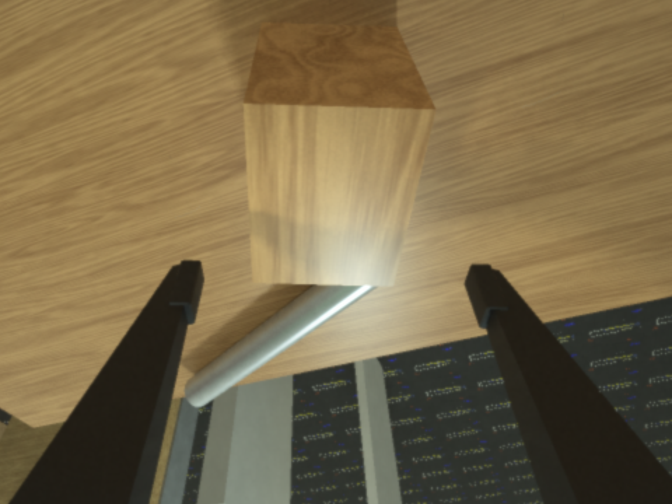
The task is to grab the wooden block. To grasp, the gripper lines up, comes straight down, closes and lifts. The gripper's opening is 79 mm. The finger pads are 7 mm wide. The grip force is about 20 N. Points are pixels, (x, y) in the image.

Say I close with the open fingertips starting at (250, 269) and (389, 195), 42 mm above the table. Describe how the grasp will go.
A finger hits the wooden block on the way in.
